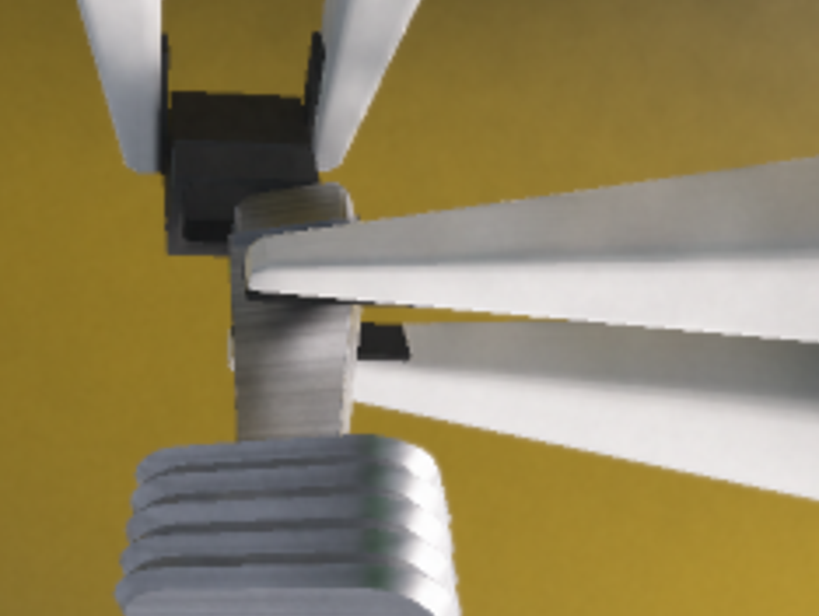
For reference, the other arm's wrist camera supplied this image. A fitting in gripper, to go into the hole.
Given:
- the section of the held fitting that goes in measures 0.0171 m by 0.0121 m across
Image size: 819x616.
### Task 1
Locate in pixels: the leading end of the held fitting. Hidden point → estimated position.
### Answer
(298, 213)
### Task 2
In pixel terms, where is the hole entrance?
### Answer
(240, 219)
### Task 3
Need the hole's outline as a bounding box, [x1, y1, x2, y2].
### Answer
[181, 186, 303, 249]
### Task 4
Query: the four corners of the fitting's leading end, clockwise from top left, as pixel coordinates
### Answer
(243, 195), (339, 180), (352, 230), (260, 243)
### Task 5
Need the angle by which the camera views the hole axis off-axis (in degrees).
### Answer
43.8°
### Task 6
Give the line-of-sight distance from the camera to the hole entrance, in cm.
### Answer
14.2 cm
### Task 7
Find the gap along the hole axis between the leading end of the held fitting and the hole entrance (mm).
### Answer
3.1 mm
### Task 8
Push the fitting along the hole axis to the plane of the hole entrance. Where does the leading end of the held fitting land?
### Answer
(295, 199)
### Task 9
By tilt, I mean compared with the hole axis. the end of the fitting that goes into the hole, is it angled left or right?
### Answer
right
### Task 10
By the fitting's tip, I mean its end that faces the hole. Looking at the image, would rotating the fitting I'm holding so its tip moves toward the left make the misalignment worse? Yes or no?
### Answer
No
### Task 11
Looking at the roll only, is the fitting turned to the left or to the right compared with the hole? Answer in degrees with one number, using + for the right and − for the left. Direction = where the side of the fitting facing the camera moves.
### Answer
-23.1
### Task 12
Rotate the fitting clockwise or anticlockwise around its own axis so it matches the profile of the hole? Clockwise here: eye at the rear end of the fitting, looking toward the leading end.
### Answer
clockwise
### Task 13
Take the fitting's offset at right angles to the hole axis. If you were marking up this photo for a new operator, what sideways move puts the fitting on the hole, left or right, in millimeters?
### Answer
Left, 9.0 mm
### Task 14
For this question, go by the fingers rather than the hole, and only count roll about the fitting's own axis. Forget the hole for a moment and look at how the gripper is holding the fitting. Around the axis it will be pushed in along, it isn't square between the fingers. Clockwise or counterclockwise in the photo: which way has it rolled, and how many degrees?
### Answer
counterclockwise, 23.6 degrees
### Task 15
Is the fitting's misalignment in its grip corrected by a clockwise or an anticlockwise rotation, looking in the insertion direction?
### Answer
Clockwise
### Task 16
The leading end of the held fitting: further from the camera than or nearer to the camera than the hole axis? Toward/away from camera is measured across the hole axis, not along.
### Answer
nearer
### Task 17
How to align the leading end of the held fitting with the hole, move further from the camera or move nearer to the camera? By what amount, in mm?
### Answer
further, 2.2 mm
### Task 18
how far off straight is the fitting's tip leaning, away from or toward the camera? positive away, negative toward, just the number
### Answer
+2.7°
